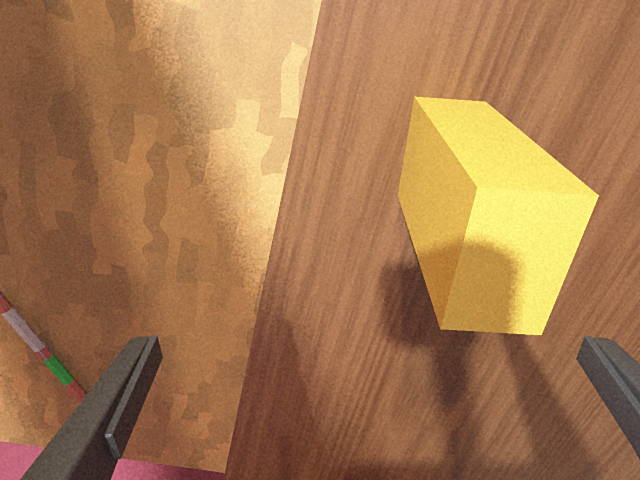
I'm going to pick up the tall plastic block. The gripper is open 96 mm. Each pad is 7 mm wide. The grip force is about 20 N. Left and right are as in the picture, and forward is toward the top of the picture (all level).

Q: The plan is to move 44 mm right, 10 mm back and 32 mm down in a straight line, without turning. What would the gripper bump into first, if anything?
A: Nothing
